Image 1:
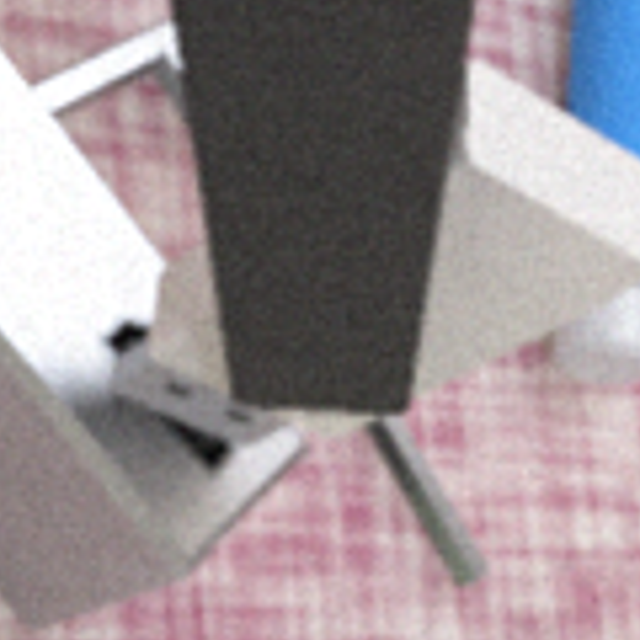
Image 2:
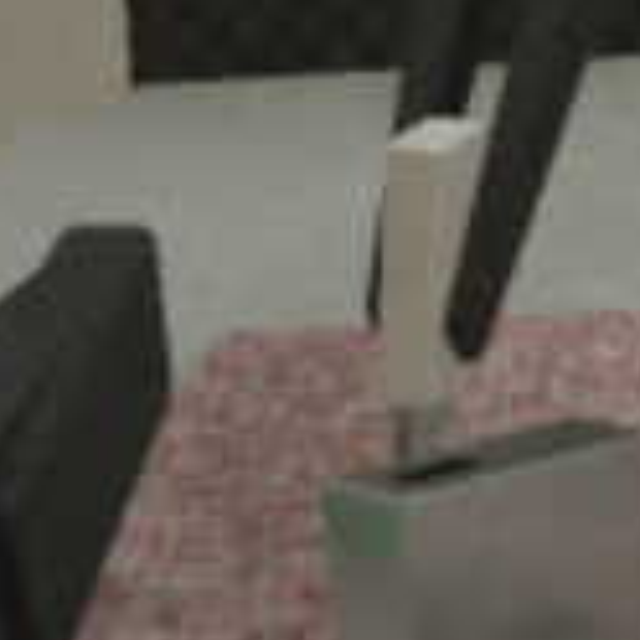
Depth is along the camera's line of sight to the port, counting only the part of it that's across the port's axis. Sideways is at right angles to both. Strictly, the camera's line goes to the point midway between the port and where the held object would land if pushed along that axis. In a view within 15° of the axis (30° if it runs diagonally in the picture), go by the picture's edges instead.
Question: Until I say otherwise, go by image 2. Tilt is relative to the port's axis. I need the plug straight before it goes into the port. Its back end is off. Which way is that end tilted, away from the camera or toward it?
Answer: Toward the camera.
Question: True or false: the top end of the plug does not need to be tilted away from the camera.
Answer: False
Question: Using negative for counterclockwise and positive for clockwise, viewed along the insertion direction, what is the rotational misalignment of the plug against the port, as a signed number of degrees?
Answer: -34°
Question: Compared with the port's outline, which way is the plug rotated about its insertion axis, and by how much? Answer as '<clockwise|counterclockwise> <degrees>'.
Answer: counterclockwise 34
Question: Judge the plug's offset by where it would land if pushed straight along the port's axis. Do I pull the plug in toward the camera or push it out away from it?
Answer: Pull it in toward the camera, 1.5 mm.
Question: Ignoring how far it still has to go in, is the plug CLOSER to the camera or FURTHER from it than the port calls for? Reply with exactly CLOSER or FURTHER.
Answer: FURTHER
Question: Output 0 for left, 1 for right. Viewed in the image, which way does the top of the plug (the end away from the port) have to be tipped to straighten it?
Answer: 0
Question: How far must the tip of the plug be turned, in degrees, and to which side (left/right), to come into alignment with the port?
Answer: 6 degrees, right
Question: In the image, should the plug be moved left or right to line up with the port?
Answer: Right
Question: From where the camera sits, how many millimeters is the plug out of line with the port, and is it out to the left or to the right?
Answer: 1.4 mm, to the left
